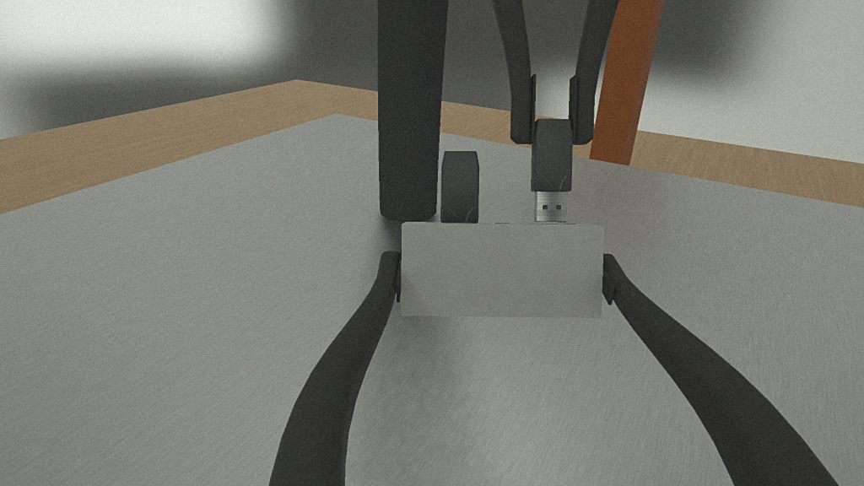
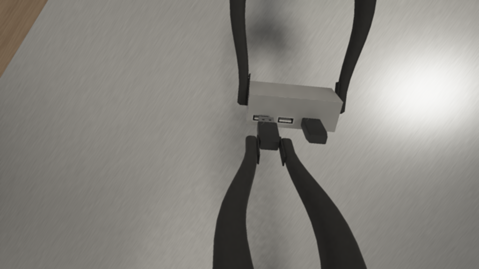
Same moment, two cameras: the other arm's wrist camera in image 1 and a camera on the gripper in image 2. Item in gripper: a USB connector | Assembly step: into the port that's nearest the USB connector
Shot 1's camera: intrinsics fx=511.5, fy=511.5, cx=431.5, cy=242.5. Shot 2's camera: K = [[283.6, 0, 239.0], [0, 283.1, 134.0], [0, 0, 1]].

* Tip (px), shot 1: (550, 222)
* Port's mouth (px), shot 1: (560, 224)
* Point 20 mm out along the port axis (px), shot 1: (562, 173)
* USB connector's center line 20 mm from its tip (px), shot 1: (551, 171)
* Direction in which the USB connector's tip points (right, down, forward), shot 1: [-0.01, 1.00, 0.04]
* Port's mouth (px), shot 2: (260, 118)
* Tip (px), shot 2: (265, 119)
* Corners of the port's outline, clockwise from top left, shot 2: (253, 114), (268, 116), (267, 121), (252, 120)
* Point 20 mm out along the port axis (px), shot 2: (261, 129)
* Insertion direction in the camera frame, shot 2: [0.02, -0.48, 0.88]
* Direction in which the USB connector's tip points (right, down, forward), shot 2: [0.02, -0.50, 0.87]
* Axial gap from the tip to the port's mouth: 0.8 mm
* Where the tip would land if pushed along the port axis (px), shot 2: (265, 118)
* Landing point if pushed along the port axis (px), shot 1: (550, 224)
